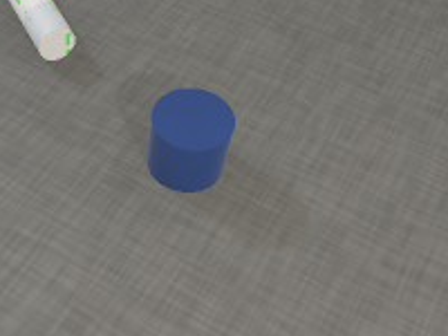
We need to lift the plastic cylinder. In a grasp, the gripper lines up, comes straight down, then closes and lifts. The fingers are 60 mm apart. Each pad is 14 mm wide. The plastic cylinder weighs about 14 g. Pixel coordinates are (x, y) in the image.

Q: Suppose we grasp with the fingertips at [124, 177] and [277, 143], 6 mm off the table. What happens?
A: It's held firmly, and lifts cleanly.
